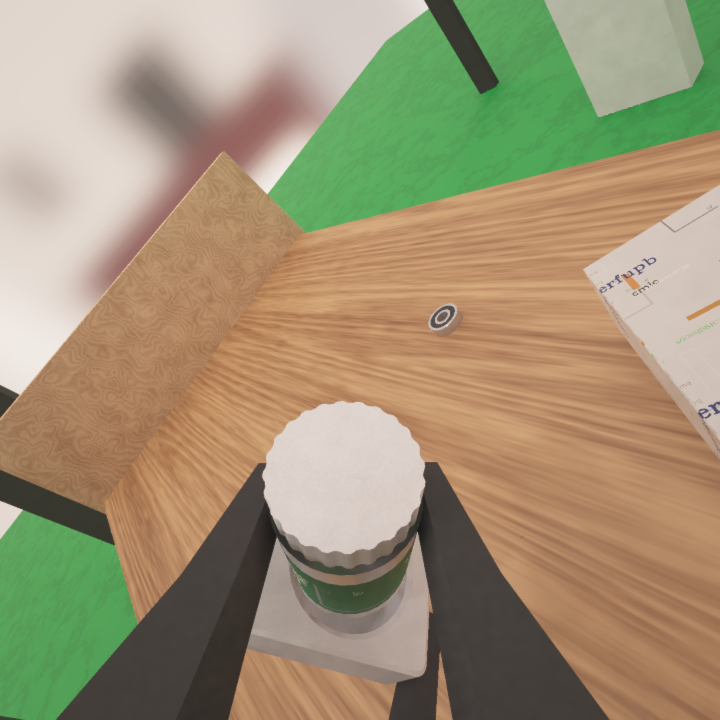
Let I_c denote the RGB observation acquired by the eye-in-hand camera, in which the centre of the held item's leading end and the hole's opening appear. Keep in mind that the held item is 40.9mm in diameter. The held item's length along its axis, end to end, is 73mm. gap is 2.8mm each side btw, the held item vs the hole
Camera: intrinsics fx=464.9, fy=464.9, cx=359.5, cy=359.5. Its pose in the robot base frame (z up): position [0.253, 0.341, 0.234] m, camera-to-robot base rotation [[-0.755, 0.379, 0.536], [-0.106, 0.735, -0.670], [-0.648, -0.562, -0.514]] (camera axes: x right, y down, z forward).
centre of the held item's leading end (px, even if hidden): (350, 555)
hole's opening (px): (353, 564)
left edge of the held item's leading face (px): (300, 554)
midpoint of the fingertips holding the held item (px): (348, 486)
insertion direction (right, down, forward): [-0.35, 0.60, 0.72]
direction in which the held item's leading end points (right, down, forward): [0.01, 0.61, 0.79]
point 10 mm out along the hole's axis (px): (362, 556)
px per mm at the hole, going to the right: 2.5
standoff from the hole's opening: 11.5 mm
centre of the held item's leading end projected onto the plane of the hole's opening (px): (340, 564)
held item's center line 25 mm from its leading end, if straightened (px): (376, 532)
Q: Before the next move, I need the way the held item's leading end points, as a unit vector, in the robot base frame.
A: [0.65, -0.08, -0.76]
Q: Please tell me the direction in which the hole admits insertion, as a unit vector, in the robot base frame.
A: [0.88, 0.00, -0.48]
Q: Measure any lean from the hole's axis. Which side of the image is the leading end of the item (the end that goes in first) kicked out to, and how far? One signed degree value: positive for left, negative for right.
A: -21.0°
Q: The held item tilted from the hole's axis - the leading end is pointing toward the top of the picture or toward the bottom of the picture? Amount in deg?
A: 2.2° up
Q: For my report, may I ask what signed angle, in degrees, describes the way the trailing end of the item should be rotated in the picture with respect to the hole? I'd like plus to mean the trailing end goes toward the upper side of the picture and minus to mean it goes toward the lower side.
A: +2.2°
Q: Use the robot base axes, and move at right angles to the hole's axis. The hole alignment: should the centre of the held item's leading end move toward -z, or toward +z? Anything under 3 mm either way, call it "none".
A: -z
